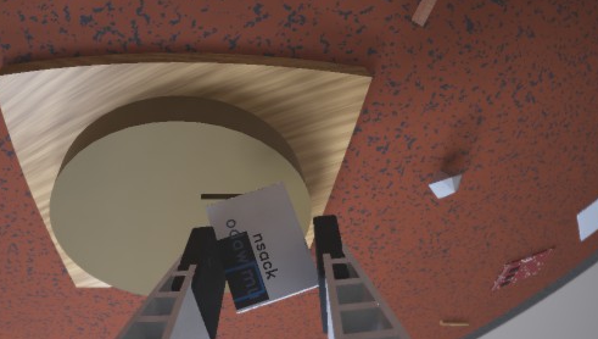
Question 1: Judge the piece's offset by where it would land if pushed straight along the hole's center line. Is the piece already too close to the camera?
Yes

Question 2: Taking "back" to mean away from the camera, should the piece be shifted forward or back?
back

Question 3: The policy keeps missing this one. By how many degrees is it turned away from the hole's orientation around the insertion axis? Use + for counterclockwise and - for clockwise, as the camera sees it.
15°

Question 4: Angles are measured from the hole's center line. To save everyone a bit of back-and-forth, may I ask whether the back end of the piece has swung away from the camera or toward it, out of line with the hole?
Away

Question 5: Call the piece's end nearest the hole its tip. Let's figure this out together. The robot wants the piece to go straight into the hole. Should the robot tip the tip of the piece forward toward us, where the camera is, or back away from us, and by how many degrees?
Back away from us, 20 degrees.

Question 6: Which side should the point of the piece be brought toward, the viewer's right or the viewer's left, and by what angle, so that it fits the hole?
The viewer's right, 10°

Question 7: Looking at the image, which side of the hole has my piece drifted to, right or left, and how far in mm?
Right, 3 mm
